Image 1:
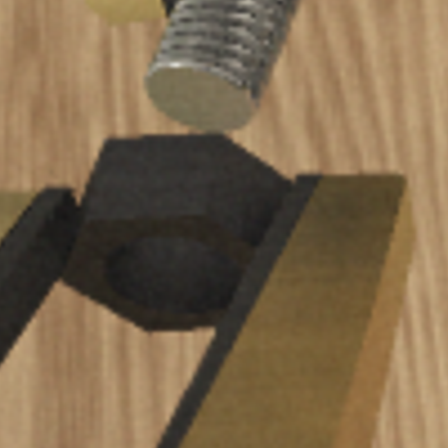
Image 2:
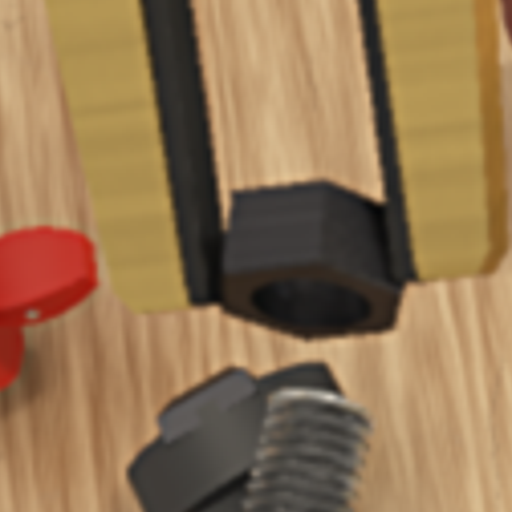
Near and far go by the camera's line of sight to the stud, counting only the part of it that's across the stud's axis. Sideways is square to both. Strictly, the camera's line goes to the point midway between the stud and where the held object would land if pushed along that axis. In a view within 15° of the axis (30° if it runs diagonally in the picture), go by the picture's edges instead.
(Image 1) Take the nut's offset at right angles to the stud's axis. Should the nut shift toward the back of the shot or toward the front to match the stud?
Toward the back
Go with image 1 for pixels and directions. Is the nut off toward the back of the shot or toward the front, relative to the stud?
Toward the front
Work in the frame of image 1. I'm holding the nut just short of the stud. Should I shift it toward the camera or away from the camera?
I should shift it away from the camera.
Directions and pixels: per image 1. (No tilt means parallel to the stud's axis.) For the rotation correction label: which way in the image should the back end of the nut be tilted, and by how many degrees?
Left, 8°
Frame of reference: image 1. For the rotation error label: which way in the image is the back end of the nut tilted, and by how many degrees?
Right, 8°
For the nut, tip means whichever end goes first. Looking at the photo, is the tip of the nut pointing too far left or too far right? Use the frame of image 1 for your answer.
It's pointing too far left.
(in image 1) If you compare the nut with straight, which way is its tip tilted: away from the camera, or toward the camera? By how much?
Away from the camera, 5 degrees
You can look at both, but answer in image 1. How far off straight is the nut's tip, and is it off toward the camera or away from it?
5°, away from the camera
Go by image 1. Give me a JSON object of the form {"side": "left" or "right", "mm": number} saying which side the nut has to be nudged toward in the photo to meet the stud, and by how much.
{"side": "left", "mm": 1.9}
